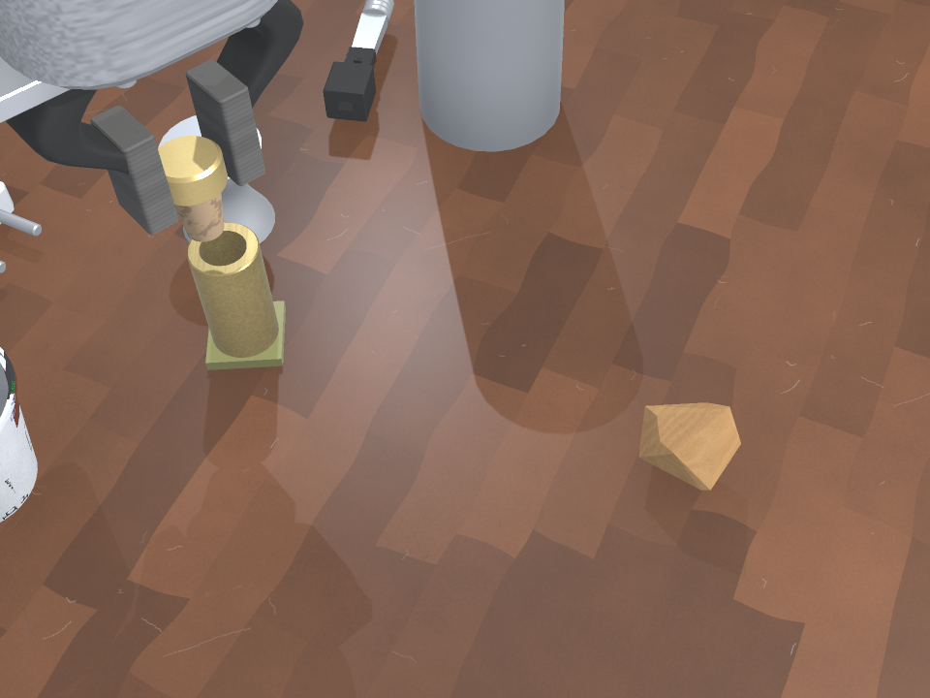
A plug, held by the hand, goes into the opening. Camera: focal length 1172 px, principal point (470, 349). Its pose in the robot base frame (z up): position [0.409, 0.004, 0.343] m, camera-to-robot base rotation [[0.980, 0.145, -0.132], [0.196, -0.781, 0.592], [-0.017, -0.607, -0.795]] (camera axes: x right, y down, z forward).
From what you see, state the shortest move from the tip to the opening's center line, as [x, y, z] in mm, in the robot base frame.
[1.7, 3.7, 0.0]
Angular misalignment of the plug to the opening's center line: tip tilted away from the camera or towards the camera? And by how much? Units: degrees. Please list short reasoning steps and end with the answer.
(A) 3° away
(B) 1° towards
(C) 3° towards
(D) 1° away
If it were straight, the plug would be seen about 45° from end-on
It's seen about 48° from end-on
Its tail end leans 48 - 45 = 3° away from the camera, so its tip points towards the camera
Final answer: C
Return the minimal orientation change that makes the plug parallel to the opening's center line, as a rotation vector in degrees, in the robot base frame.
[3, 1, 0]
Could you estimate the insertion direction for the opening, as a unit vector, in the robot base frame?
[0.00, 0.00, -1.00]
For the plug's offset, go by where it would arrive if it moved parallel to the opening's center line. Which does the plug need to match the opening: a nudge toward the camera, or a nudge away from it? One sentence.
It needs a nudge away from the camera.
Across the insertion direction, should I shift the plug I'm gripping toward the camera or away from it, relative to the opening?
I should shift it away from the camera.
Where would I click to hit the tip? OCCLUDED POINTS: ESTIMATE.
(205, 228)
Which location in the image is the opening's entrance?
(222, 248)
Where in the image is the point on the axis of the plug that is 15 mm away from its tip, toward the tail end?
(194, 189)
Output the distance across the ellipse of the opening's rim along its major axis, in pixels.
48
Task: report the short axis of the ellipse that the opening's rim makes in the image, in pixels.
34
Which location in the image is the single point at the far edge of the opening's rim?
(218, 231)
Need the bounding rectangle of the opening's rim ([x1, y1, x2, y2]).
[198, 230, 246, 265]
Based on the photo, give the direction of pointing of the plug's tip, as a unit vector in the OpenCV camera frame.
[0.03, 0.65, 0.76]
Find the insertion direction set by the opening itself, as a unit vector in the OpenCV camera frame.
[0.02, 0.61, 0.79]
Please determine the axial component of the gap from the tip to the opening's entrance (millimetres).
11.9
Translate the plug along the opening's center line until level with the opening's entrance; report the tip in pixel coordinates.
(213, 256)
